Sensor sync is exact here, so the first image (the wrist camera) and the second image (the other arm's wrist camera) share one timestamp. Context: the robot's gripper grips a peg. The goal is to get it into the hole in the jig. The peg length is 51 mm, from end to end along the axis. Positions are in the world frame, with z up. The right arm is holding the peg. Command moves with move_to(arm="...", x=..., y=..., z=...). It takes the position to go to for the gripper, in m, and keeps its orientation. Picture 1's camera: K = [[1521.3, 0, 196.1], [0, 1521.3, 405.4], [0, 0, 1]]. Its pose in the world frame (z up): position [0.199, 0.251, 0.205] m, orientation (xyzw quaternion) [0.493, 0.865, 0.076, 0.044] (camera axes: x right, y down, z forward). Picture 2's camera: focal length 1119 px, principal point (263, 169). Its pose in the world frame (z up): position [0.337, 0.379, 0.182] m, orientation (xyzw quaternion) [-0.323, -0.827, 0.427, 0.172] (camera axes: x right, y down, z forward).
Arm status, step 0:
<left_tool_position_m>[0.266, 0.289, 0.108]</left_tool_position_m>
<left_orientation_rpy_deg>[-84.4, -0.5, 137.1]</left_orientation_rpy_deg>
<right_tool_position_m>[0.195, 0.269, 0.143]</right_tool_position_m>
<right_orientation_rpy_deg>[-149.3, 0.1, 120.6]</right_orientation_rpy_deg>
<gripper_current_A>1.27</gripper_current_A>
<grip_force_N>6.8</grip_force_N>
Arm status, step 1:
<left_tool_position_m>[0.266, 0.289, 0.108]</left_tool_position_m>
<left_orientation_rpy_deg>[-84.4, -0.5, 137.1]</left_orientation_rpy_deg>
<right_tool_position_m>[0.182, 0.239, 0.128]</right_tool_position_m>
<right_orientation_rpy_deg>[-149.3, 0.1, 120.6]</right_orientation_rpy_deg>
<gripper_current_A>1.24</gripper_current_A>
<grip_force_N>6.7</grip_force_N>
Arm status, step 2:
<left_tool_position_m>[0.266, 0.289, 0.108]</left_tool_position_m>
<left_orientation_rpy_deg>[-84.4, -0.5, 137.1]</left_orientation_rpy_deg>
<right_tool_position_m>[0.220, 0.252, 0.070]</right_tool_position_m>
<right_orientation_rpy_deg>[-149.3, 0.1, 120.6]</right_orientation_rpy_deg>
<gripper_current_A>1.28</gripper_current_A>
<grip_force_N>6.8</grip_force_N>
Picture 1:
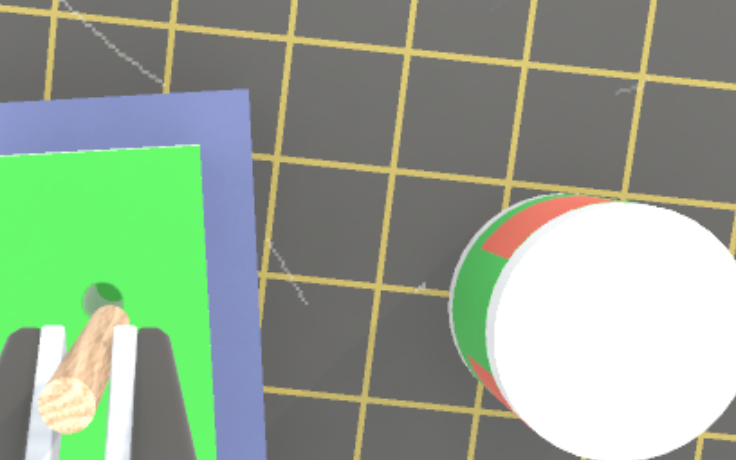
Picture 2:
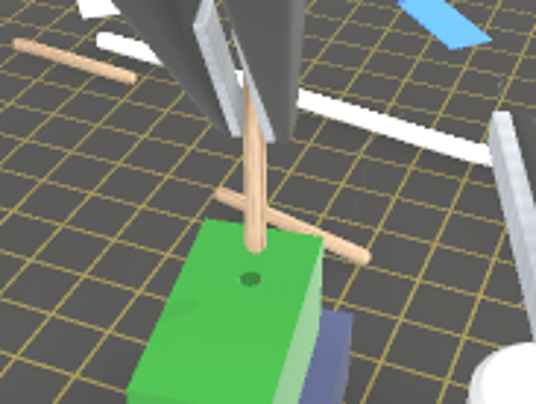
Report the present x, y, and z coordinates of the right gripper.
[0.220, 0.252, 0.070]

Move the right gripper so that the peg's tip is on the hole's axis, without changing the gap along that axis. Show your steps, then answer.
Now at [0.220, 0.252, 0.070]
Move by [0.000, -0.002, 0.000]
x: 0.220 + 0.000 = 0.220
y: 0.252 - 0.002 = 0.250
z: 0.070 + 0.000 = 0.070
=> move_to(arm="right", x=0.220, y=0.250, z=0.070)
